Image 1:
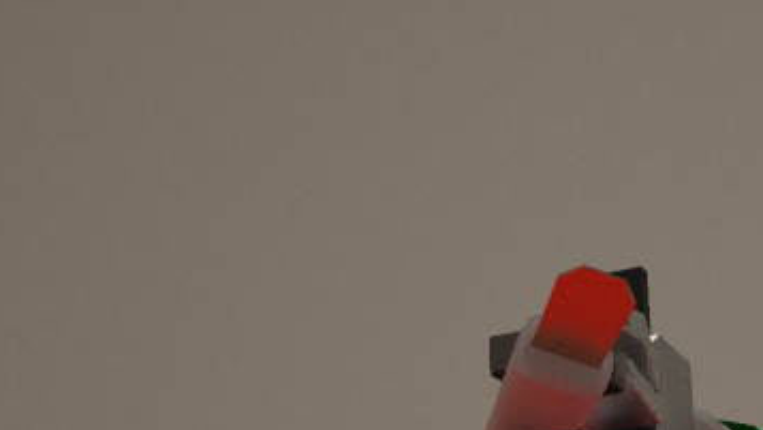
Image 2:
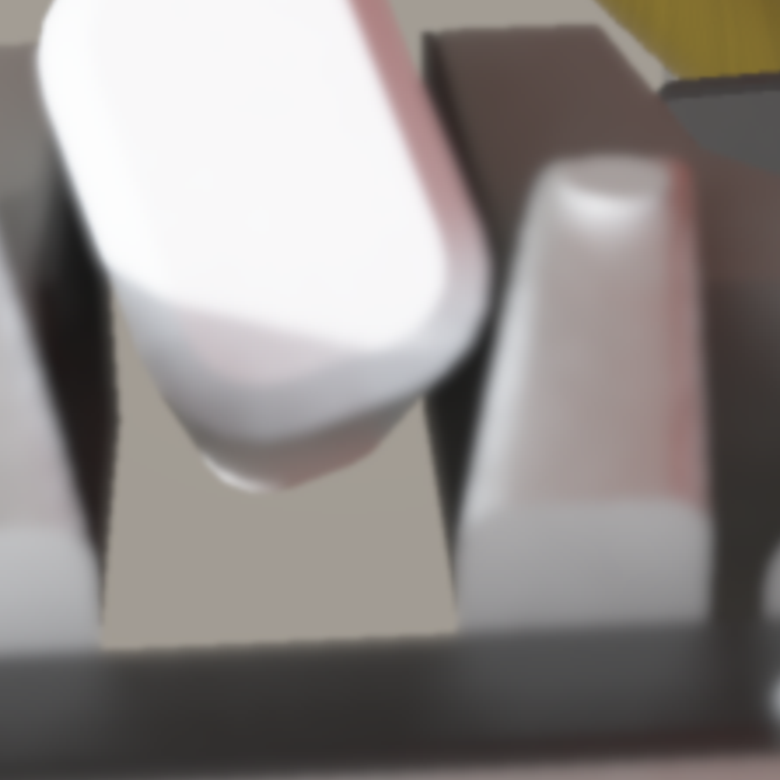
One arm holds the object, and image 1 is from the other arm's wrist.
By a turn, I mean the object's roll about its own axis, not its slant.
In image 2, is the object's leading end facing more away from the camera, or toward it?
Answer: away

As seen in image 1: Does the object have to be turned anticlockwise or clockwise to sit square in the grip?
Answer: anticlockwise
